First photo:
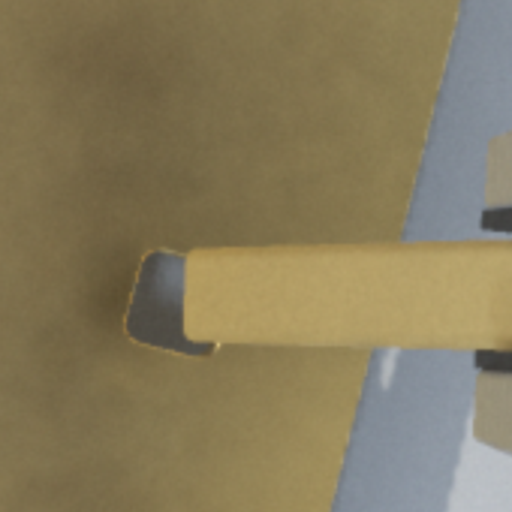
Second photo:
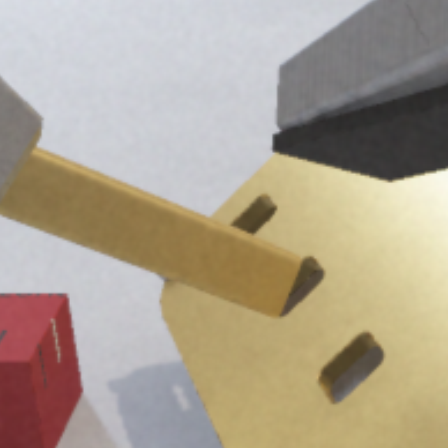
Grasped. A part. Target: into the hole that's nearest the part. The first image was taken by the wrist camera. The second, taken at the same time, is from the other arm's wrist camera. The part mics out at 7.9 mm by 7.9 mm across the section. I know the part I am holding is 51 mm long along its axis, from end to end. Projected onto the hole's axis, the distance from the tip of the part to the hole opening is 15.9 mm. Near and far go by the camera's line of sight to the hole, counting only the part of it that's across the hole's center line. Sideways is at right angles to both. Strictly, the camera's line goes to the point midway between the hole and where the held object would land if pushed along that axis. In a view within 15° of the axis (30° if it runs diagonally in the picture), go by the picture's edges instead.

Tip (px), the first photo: (222, 296)
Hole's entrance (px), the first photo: (180, 304)
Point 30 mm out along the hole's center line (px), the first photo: (293, 305)
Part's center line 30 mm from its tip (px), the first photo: (483, 297)
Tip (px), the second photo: (276, 281)
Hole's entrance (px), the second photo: (350, 366)
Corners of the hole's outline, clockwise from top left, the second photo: (314, 375), (365, 327), (387, 357), (334, 407)
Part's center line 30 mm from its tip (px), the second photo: (46, 191)
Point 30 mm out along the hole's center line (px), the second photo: (188, 209)
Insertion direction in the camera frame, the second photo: [0.61, 0.55, 0.58]
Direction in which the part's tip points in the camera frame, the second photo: [0.79, 0.24, 0.57]
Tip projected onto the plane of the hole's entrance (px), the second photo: (357, 361)
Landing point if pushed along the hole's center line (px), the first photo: (169, 297)
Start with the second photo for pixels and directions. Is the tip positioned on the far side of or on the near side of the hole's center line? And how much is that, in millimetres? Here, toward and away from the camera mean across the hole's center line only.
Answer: Near side, 0.5 mm
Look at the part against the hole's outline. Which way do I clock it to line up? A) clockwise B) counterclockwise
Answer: A
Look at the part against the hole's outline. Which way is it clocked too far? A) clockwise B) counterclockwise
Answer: B
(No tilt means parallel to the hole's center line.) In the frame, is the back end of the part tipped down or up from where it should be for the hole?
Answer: down
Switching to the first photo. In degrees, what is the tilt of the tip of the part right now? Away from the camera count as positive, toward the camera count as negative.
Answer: -21°
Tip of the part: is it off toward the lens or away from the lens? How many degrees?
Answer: Toward the lens, 21°
